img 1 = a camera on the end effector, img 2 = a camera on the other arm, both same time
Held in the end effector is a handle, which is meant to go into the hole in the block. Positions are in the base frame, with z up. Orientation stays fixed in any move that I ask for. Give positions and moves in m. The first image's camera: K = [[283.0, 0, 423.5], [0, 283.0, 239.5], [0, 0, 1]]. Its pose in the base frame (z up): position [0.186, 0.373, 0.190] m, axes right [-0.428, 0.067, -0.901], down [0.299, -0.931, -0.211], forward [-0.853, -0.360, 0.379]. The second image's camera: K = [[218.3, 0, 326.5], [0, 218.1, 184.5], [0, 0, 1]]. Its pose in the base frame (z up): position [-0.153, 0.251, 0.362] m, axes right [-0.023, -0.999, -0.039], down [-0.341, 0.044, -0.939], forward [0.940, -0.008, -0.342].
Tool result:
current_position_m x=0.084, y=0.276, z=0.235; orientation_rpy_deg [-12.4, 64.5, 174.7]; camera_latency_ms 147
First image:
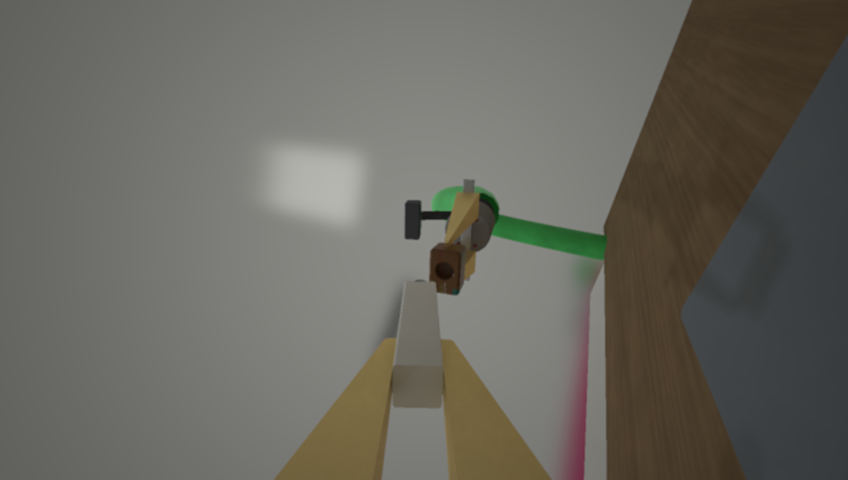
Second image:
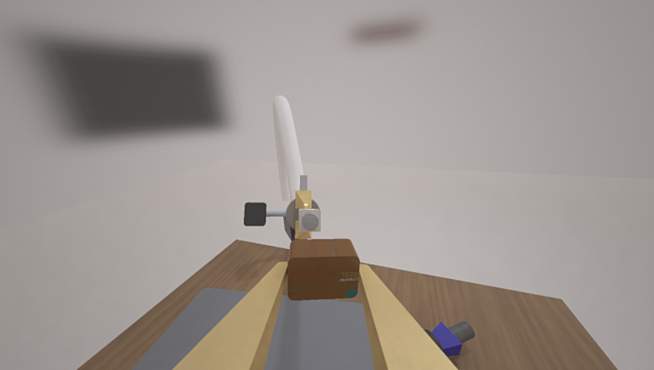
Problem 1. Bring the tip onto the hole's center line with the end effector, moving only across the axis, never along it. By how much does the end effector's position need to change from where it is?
x=0.000, y=-0.003, z=-0.005
